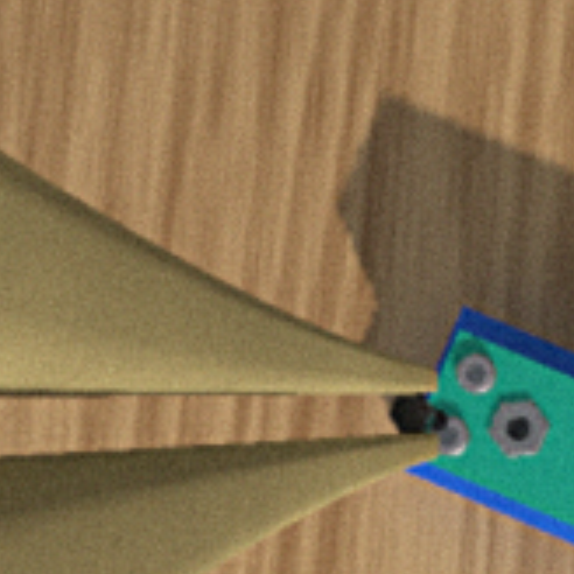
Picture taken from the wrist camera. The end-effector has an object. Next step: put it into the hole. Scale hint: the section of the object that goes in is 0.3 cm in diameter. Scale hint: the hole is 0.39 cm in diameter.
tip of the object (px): (437, 420)
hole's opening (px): (518, 428)
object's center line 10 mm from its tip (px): (421, 416)
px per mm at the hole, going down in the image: 6.3
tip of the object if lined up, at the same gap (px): (468, 422)
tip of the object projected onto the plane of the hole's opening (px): (494, 426)
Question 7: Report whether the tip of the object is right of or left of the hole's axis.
left
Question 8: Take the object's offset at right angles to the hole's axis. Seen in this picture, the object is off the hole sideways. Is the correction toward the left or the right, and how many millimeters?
Toward the right, 3.9 mm
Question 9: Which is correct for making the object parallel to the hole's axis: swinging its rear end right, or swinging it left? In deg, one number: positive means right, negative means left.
0
